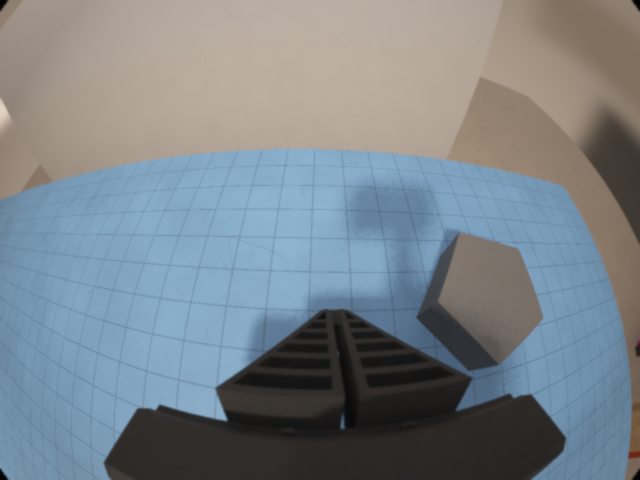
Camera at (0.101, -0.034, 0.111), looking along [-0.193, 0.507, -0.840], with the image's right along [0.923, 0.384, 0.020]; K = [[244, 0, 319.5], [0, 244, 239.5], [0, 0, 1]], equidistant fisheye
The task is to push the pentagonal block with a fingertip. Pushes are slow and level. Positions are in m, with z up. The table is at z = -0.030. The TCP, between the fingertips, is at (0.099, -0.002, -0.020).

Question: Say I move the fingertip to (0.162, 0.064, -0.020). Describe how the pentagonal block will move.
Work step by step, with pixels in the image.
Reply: The push goes from (333, 323) to (454, 262).
In the image, it goes mostly right.
The center of mass is at (483, 299). Projected to the push's height, it's at (479, 302).
The push's line passes above the center of mass.
Pushing right, above the center of mass, turns it clockwise.
Answer: It slides, and turns clockwise by about 20° (seen from above).

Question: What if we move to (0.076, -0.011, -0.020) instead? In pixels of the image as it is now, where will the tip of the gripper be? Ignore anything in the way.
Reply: (288, 321)

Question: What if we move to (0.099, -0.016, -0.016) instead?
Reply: (324, 345)
